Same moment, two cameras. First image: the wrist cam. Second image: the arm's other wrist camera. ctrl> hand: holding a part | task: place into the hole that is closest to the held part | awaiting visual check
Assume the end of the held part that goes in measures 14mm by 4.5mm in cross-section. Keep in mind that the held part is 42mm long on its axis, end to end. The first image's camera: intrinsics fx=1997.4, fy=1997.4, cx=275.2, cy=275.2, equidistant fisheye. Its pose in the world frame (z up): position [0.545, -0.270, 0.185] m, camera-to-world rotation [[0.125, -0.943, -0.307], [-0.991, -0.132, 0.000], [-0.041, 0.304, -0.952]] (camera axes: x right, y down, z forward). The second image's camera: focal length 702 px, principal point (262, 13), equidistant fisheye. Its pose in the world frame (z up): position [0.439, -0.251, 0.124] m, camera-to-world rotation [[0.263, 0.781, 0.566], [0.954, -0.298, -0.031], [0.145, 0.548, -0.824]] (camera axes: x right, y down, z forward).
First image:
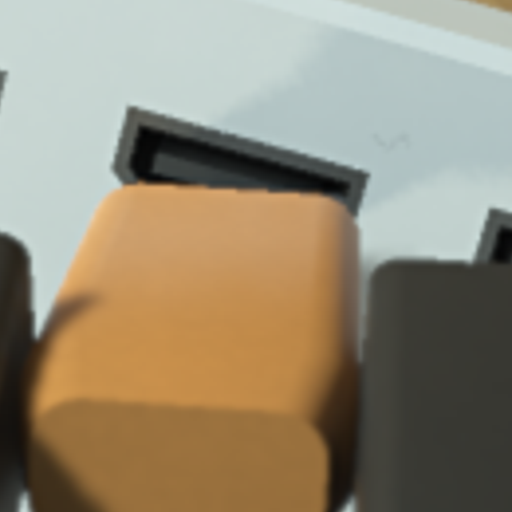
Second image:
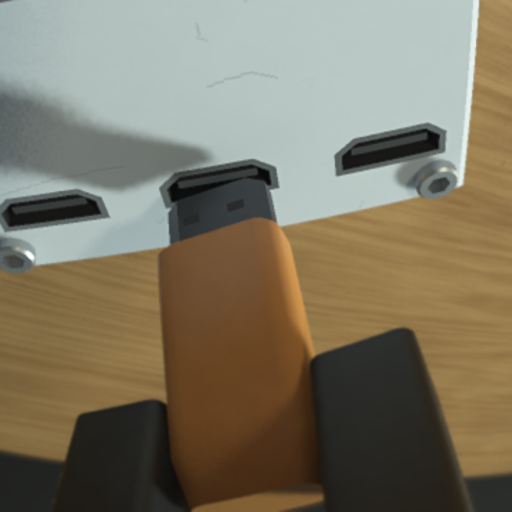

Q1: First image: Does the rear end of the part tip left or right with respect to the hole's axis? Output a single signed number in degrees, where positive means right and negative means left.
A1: 0
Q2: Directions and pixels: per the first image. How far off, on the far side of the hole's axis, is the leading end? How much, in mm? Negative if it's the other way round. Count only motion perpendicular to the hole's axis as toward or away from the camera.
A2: 1.1
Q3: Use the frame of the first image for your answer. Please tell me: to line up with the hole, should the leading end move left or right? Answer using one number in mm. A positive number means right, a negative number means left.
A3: -0.4
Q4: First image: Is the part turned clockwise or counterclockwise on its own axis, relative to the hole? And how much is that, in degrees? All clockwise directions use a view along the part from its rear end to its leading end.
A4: 12° counterclockwise
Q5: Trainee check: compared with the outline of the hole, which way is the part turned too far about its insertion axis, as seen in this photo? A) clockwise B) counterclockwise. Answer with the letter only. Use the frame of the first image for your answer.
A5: B
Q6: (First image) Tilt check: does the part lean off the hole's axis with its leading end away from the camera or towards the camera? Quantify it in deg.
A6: 0°
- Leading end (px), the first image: (234, 221)
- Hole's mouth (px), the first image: (235, 188)
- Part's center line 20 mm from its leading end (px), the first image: (211, 323)
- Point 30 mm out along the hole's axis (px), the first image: (200, 340)
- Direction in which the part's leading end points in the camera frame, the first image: [0.04, -0.30, 0.95]
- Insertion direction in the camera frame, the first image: [0.04, -0.30, 0.95]
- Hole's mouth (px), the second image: (218, 182)
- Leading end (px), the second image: (216, 198)
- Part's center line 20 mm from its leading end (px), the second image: (234, 324)
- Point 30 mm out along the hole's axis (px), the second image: (246, 374)
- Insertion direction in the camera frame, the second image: [-0.15, -0.55, 0.82]
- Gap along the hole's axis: 3.8 mm
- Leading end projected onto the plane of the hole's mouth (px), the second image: (213, 177)
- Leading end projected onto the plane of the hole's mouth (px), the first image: (237, 205)
